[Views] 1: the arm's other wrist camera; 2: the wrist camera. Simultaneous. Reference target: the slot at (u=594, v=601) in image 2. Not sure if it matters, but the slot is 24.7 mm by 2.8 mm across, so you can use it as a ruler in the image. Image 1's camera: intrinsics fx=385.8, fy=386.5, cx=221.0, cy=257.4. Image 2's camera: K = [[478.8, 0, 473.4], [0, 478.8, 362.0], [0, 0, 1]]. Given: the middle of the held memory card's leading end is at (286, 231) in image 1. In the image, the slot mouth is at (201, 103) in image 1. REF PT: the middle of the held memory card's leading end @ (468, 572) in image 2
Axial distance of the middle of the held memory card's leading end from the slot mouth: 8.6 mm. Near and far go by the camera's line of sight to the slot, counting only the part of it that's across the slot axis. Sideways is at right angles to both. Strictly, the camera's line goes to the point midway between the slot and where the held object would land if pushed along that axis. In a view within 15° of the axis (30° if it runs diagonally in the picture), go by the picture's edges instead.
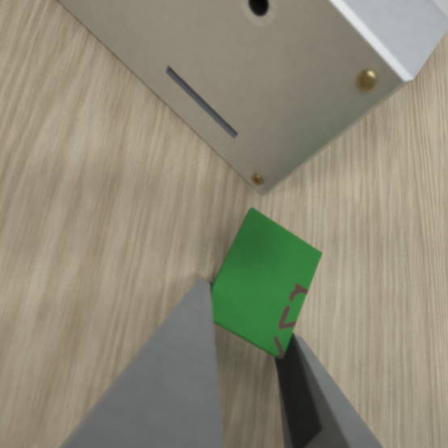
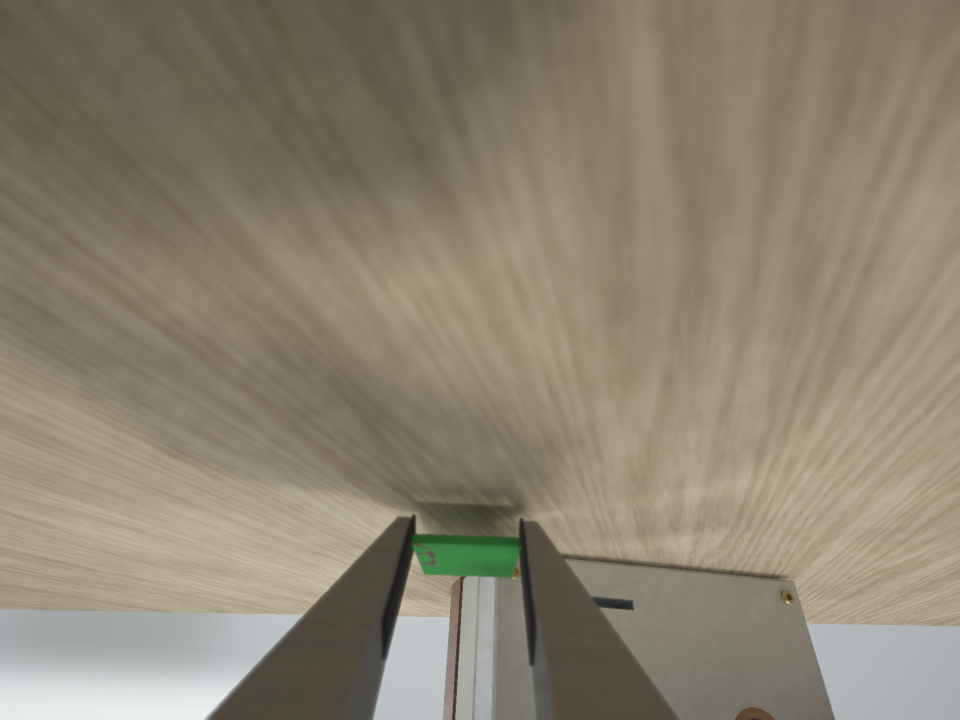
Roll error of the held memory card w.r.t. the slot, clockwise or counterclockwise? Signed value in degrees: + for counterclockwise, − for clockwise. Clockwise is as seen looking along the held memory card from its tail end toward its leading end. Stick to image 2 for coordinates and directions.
1
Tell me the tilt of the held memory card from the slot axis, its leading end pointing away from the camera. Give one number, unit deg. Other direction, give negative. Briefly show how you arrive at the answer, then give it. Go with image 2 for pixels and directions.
Leading end at (468, 572)
30 mm back along its center line: (466, 542)
If it were straight, that would be at (493, 547)
The difference has a component of 21.7 px toward the camera
At about 4.38 px/mm, that's 21.7 / 4.38 = 5.0 mm
Its tail end leans asin(5.0 / 30) = 10° that way, so its leading end points away from the camera
Final answer: 10
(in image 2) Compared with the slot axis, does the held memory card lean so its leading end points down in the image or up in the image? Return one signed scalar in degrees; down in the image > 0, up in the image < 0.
7
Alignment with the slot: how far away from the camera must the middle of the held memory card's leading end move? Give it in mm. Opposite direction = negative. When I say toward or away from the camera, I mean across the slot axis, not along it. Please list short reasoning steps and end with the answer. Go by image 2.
Image 2: leading end at (468, 572), slot at (594, 601)
Image 1: leading end at (286, 231), slot at (201, 103)
Let g be the gap along the axis, d the offset away from image 2's camera, and s the offset downward in image 2
s ≈ -21.7 mm
In image 2 it looks -29.5 mm out along the axis: 0.42 g + 0.9 d + 0.15 s = -29.5
In image 1 it looks 3.7 mm out along the axis: 0.77 g + 0.41 d - 0.49 s = 3.7
Solving: g = 8.7 mm, d = -33.2 mm
Final answer: 33.2
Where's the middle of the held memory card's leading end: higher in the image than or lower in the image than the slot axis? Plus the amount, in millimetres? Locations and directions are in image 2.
Higher, 21.7 mm
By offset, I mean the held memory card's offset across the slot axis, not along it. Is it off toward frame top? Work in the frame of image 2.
Yes
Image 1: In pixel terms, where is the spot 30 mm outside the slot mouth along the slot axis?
(125, 173)
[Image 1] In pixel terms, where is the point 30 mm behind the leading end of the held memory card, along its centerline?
(243, 329)
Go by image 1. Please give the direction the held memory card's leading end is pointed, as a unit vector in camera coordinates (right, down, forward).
[0.41, -0.83, 0.37]
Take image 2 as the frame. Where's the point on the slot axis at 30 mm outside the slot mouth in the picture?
(643, 585)
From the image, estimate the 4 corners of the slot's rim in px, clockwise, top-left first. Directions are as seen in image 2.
(554, 593), (632, 599), (634, 610), (554, 603)
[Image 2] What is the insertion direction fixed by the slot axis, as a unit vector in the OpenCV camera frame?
[-0.19, 0.54, 0.82]
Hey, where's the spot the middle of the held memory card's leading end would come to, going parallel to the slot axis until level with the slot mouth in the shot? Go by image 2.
(462, 577)
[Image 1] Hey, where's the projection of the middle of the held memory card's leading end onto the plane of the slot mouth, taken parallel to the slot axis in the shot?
(301, 210)
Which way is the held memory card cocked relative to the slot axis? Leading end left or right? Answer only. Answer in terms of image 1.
Left
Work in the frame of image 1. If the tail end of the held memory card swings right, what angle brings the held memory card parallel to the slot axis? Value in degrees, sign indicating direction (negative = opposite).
-11
